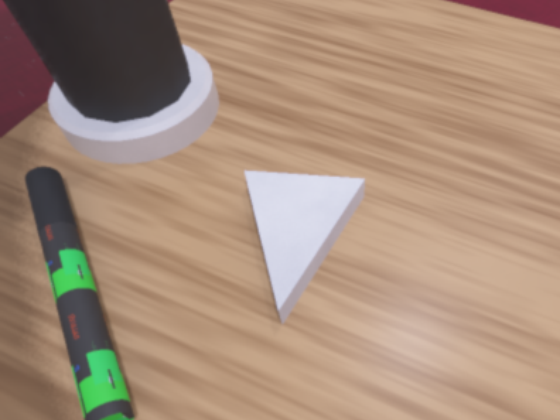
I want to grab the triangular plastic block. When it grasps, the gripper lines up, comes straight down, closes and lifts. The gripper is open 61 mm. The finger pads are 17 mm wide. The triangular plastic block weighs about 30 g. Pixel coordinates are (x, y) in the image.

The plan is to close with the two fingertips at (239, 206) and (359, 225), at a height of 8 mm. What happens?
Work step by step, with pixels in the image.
Way in: clear.
The fingers overlap it by 6 mm from their tips.
Width at the pads: 51 mm
Once gripped, the pads press on it about 20° from head-on.
Weight: about 30 g
Center of mass: (298, 223), 4 mm horizontally from the middle of where it's gripped
The pads can hold that.
Answer: It's held firmly, and lifts cleanly.
